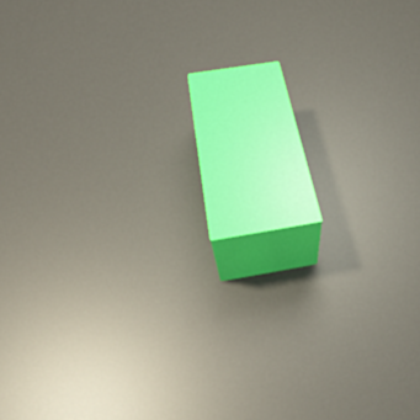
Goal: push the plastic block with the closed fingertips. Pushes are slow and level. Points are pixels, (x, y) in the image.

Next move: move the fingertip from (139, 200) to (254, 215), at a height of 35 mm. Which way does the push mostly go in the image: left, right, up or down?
right

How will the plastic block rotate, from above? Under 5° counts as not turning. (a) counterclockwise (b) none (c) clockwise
a
